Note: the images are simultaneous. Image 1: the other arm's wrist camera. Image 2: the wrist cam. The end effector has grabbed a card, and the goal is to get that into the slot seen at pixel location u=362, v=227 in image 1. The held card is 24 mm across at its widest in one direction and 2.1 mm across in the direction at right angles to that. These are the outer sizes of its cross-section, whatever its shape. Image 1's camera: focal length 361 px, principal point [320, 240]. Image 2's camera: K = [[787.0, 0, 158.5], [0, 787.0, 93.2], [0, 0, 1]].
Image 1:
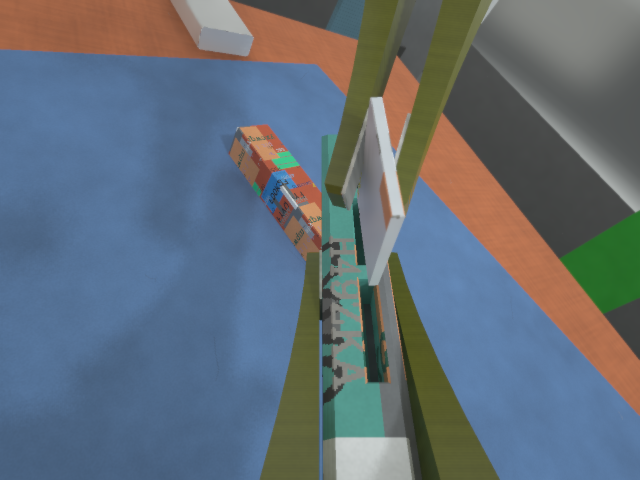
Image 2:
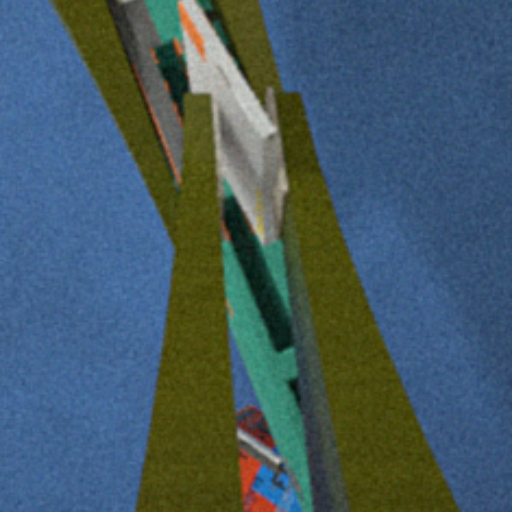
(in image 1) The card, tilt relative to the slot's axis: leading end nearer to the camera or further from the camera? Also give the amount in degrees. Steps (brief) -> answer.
Leading end at [366, 238]
30 mm back along its center line: [384, 158]
If it were straight, that would be at [383, 126]
The difference has a component of 26.8 px nearer to the camera
At about 3.31 px/mm, that's 26.8 / 3.31 = 8.1 mm
Its back end leans asin(8.1 / 30) = 16° that way, so its leading end points further from the camera
Answer: Further, 16°
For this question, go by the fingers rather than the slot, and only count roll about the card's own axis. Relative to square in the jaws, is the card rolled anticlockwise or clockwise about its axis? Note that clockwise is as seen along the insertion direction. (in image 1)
Anticlockwise
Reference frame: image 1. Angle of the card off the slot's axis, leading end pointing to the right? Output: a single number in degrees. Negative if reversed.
-2
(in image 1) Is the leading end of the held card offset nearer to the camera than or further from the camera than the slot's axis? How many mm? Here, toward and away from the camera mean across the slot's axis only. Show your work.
Leading end at [366, 238], slot at [362, 227]
Gap along the axis ≈ 10.8 mm
Pushed straight in, it lands at [362, 265]
Its miss has a component of 37.1 px nearer to the camera
Scale that way ≈ 2.75 px/mm
Offset = 37.1 / 2.75 = 13.5 mm
Answer: Nearer, 13.5 mm
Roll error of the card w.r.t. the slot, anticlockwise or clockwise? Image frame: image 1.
Anticlockwise
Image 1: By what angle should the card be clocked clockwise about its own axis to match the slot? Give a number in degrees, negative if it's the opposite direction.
+4
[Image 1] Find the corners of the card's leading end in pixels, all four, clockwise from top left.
[356, 195], [364, 195], [377, 285], [368, 286]
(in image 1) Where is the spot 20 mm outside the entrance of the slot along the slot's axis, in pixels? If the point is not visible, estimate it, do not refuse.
[369, 171]
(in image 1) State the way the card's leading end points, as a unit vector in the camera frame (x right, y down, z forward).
[0.02, 0.43, 0.90]
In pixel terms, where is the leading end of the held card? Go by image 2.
[234, 180]
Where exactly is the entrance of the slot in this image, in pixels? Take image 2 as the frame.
[257, 271]
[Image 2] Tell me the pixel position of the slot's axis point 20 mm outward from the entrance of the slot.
[268, 256]
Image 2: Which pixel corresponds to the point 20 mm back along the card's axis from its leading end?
[228, 113]
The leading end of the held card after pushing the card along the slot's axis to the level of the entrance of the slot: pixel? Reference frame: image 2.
[230, 193]
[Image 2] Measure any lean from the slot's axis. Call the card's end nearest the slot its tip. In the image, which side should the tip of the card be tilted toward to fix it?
Left
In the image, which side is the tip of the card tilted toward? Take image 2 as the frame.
Right
